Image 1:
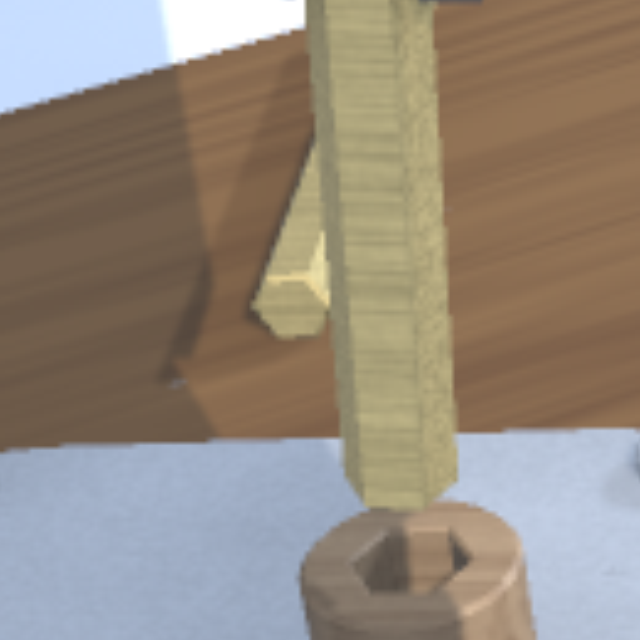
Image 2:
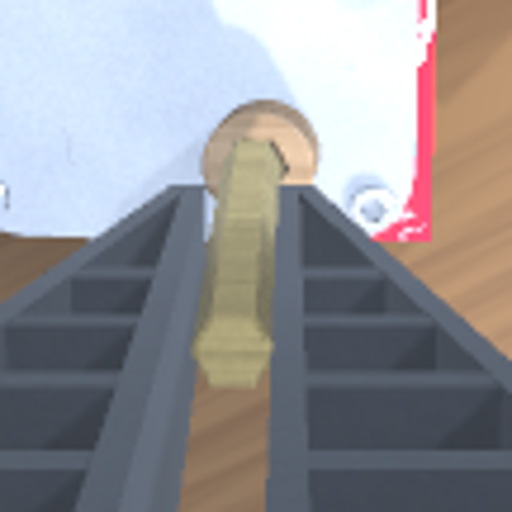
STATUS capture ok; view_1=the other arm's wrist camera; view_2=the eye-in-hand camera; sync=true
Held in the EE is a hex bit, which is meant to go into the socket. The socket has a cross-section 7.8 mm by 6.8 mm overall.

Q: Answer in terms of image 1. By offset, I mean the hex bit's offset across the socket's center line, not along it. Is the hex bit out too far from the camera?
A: Yes
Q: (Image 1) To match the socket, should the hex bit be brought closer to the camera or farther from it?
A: Closer
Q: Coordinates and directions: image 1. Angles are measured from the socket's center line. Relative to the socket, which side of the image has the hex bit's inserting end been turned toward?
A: Left
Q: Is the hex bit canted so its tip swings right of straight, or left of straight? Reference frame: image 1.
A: Left
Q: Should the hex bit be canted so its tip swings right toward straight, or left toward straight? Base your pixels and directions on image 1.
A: Right
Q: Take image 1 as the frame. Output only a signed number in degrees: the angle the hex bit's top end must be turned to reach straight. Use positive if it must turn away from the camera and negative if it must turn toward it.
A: 5
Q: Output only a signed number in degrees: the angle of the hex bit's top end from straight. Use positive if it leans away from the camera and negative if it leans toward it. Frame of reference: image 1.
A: -5
